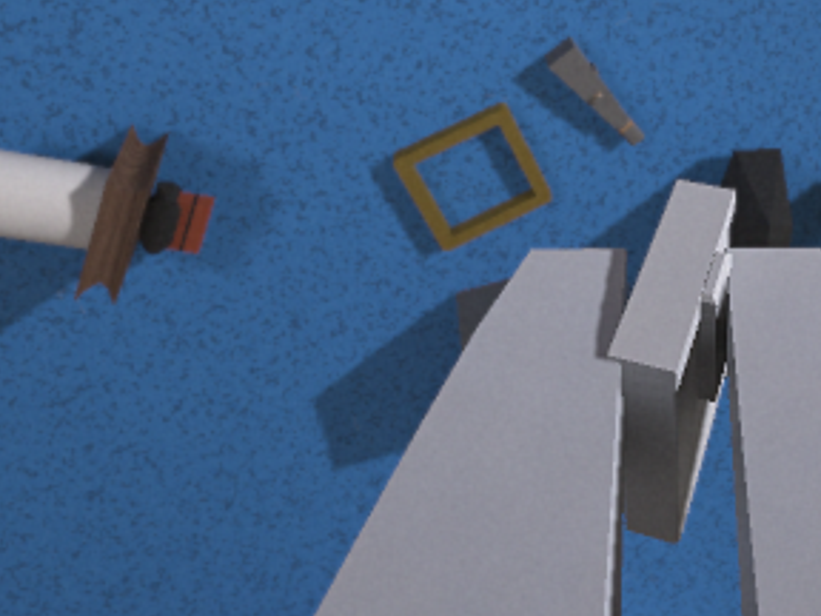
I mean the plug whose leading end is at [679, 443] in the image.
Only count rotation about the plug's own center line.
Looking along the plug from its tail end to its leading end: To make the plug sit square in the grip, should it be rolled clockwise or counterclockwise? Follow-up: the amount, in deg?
16° counterclockwise
